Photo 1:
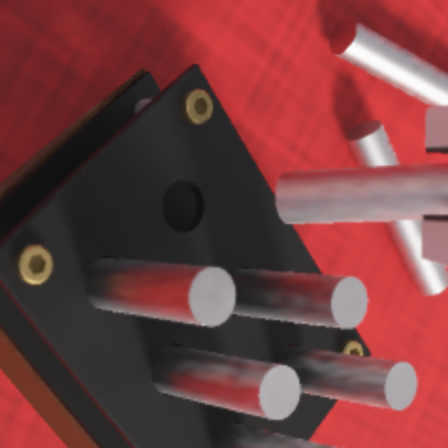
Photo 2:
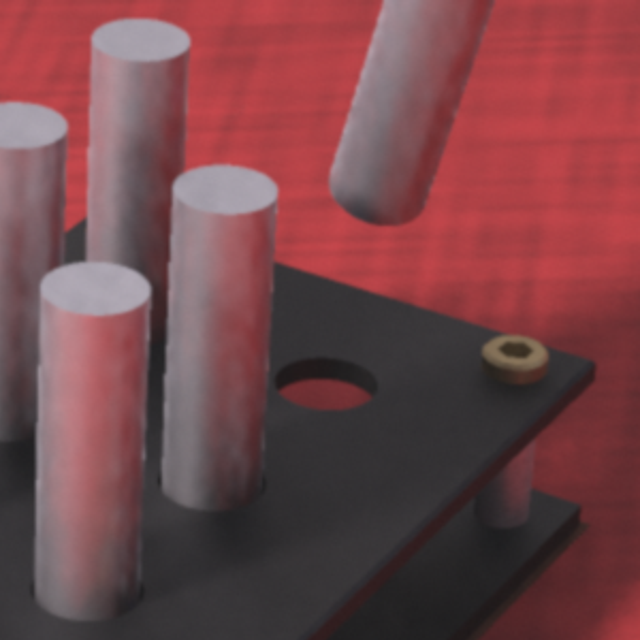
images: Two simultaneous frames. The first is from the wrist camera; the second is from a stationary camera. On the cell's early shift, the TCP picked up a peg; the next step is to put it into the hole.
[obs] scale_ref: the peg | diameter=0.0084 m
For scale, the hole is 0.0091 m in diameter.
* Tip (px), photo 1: (287, 197)
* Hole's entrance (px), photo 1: (183, 206)
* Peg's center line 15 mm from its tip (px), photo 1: (374, 193)
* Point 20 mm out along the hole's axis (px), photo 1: (259, 206)
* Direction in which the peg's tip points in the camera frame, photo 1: [-0.95, 0.04, 0.31]
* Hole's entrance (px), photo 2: (326, 383)
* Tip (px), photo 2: (377, 189)
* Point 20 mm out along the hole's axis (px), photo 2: (339, 179)
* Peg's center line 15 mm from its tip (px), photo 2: (419, 62)
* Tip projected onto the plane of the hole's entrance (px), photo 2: (362, 408)
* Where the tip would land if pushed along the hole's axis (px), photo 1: (205, 197)
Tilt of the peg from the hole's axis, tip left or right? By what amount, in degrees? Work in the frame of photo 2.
Left, 10°
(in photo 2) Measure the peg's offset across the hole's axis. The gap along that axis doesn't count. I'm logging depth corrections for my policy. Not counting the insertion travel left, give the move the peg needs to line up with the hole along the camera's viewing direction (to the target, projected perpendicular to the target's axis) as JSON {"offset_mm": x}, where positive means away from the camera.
{"offset_mm": 4}
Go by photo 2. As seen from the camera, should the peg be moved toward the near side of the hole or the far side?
far
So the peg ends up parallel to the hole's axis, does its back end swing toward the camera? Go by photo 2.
No
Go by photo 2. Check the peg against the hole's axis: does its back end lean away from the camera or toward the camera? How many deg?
Toward, 17°
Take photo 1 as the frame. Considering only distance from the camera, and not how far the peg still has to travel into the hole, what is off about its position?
It is too far from the camera
